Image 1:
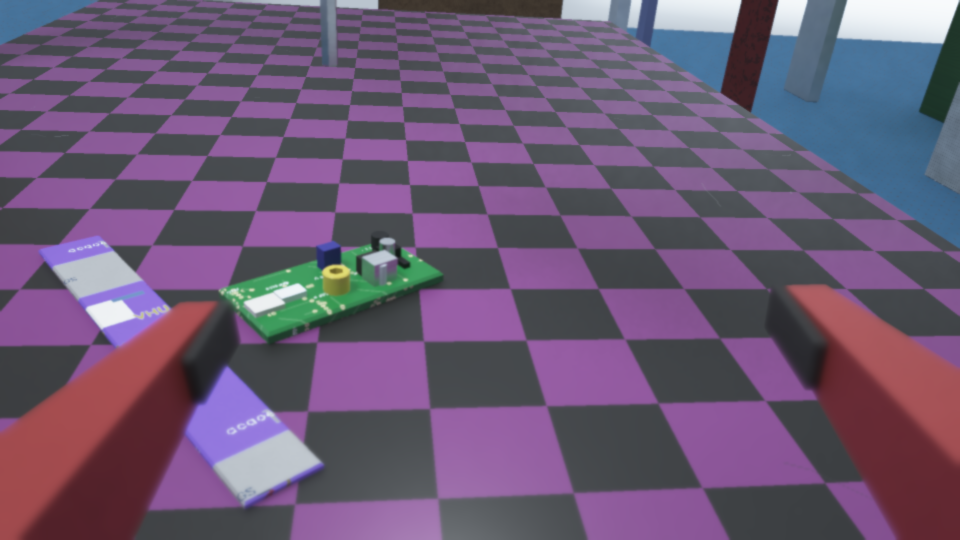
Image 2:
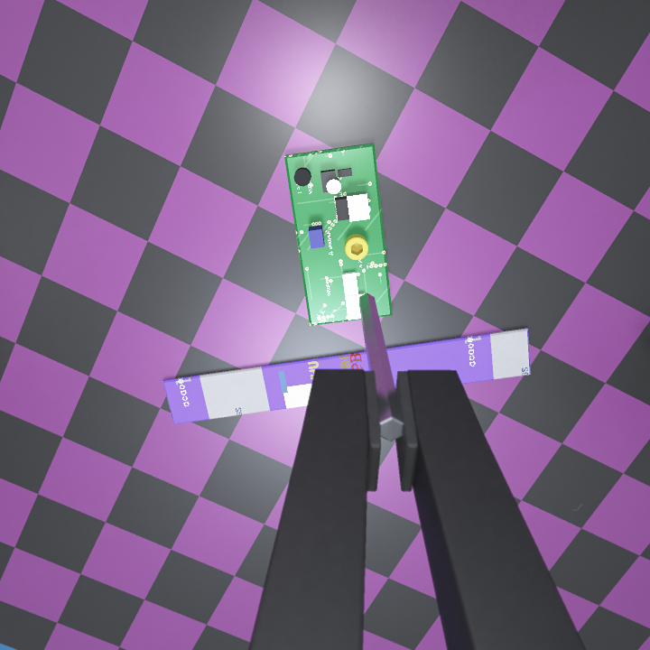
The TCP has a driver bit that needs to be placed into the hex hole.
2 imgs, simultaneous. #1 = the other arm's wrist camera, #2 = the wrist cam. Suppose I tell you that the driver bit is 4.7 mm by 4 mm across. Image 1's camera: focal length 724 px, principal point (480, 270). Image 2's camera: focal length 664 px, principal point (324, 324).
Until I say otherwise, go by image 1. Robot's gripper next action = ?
Roll the driver bit 8° counterclockwise, as seen from its back end. Then slide it straight in.
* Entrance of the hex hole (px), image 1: (336, 270)
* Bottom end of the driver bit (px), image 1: (330, 65)
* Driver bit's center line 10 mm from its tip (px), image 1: (329, 27)
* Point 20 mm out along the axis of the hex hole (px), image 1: (334, 212)
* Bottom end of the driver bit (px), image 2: (366, 300)
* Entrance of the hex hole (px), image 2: (356, 249)
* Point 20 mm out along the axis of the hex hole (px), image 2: (359, 262)
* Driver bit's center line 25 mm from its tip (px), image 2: (372, 331)
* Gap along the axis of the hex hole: 64 mm
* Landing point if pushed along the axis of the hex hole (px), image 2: (356, 248)
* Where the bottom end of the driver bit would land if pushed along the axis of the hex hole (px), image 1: (336, 270)
